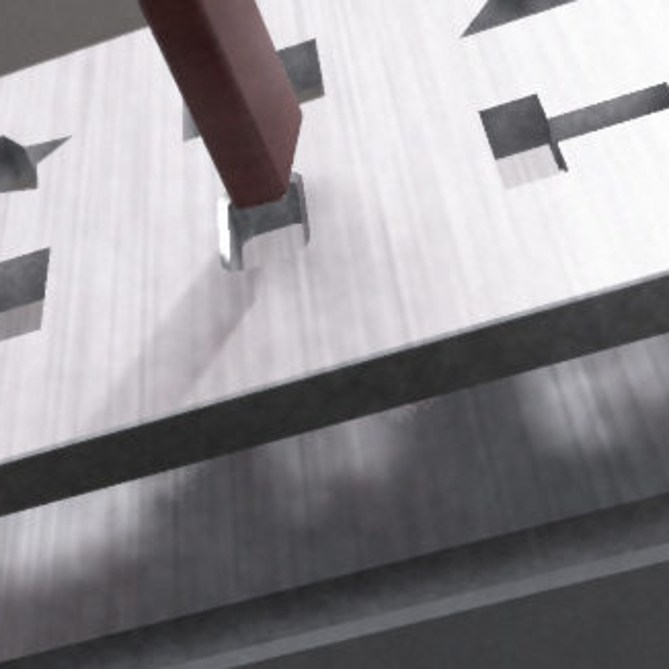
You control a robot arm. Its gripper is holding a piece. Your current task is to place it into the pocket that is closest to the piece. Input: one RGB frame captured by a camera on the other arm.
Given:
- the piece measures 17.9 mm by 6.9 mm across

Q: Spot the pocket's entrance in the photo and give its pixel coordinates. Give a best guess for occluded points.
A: (262, 219)

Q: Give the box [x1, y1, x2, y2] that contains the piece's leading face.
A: [237, 116, 301, 210]

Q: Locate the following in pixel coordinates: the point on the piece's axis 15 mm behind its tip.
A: (224, 60)

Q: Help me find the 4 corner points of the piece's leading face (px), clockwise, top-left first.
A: (257, 127), (301, 116), (283, 199), (237, 210)

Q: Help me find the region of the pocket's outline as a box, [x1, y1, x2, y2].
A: [224, 171, 304, 271]

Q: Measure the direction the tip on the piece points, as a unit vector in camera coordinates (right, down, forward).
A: [0.41, 0.66, 0.63]

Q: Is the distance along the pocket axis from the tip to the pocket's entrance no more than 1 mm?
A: no

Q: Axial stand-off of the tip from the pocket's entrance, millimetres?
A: 6.3 mm

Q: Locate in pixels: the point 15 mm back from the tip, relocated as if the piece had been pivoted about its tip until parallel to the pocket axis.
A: (233, 51)

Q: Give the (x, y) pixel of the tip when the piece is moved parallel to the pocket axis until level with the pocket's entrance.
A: (284, 206)

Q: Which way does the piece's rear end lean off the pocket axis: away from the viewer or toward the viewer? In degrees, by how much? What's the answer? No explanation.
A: 5 degrees toward

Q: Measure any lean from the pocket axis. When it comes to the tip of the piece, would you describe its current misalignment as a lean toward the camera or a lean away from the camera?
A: Away

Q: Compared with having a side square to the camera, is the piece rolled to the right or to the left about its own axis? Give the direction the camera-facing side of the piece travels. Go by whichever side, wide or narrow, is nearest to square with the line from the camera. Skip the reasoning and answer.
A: left

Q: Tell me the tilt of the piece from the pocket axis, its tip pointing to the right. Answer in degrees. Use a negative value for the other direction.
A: 5

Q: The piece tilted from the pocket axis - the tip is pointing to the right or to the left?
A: right

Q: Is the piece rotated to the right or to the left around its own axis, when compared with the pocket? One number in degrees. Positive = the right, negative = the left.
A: -13

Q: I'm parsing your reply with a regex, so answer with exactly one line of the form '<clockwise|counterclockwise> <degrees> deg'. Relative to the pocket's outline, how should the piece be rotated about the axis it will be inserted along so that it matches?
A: counterclockwise 13 deg
